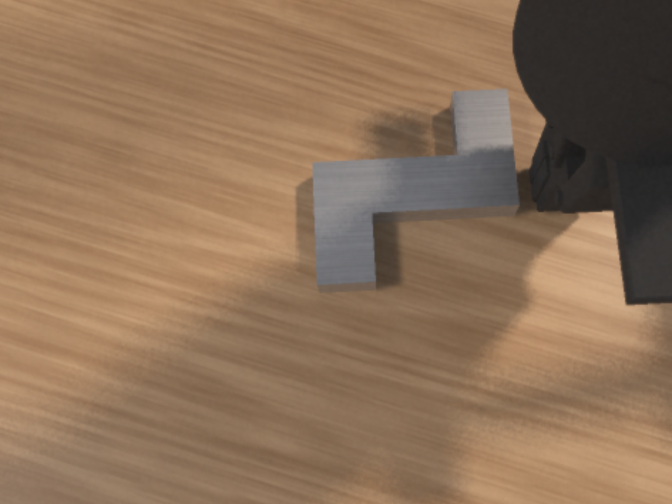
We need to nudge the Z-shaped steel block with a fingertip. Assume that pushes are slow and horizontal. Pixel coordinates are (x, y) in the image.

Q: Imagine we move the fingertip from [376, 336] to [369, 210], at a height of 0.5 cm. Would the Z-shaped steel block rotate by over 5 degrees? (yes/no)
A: yes
